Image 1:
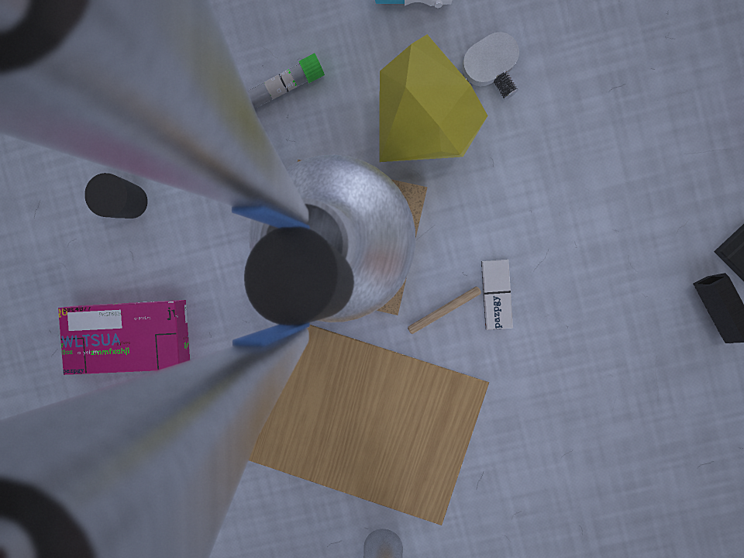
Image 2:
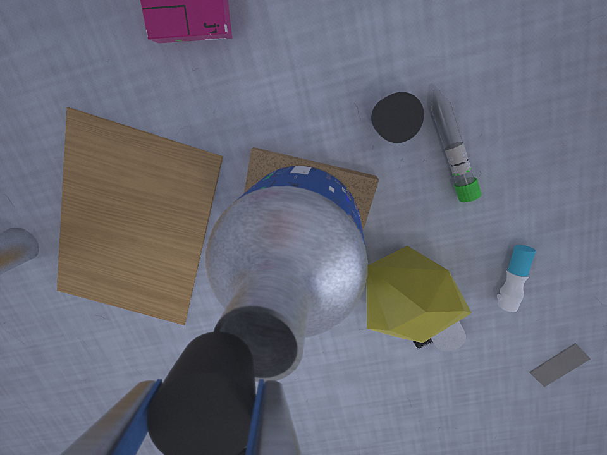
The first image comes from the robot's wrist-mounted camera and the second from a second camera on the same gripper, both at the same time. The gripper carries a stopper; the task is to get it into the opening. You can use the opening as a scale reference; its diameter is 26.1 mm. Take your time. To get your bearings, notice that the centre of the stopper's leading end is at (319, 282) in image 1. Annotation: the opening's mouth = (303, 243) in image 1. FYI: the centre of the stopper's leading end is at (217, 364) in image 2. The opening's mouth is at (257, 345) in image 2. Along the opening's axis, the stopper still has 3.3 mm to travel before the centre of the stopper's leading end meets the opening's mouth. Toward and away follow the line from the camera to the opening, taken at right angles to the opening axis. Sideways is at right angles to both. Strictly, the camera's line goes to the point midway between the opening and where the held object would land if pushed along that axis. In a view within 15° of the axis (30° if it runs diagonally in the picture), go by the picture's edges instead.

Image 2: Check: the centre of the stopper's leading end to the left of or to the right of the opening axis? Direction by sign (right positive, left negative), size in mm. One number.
-9.6

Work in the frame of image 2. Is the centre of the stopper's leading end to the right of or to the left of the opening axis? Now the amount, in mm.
left, 9.6 mm

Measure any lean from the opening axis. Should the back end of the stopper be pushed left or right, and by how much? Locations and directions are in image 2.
Left, 8°

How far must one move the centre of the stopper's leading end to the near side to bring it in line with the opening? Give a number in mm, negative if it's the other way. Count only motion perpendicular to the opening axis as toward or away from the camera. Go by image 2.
10.1

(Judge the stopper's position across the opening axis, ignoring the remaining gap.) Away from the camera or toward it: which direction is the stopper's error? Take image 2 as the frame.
Away from the camera.

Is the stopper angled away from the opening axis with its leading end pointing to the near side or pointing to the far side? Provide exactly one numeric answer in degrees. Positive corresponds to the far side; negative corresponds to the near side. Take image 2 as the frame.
13

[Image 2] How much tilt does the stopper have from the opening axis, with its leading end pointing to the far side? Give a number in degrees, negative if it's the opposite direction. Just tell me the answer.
13

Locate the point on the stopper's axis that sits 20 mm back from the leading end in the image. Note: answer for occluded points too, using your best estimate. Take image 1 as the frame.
(295, 276)

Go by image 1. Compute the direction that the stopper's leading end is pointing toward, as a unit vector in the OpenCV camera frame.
[0.21, 0.10, 0.97]

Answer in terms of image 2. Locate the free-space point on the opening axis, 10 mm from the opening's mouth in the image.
(249, 368)

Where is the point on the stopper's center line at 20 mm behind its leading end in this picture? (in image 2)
(205, 409)

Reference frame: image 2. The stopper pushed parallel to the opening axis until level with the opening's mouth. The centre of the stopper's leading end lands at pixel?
(220, 357)

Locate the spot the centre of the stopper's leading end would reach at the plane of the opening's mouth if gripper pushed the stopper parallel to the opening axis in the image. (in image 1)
(321, 281)
